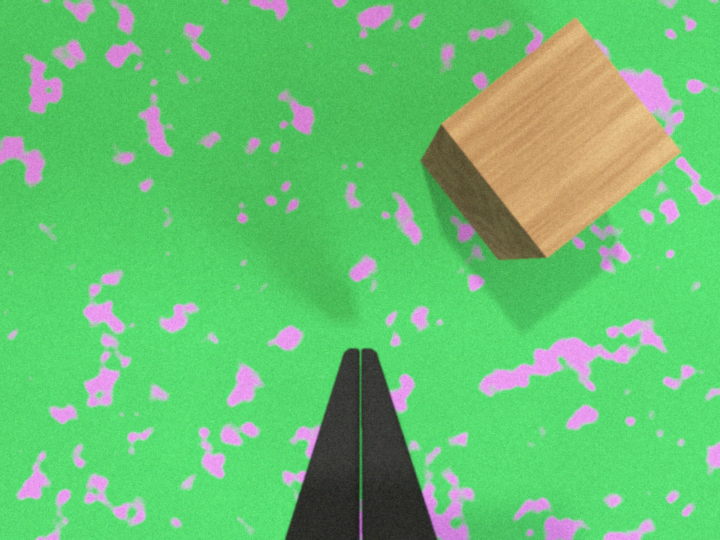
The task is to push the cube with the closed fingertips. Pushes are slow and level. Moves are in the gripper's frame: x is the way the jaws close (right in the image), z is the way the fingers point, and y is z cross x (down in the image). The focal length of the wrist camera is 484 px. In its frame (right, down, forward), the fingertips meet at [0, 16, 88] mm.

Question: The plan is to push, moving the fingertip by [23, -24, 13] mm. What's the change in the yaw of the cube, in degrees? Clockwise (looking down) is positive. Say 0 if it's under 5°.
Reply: 0
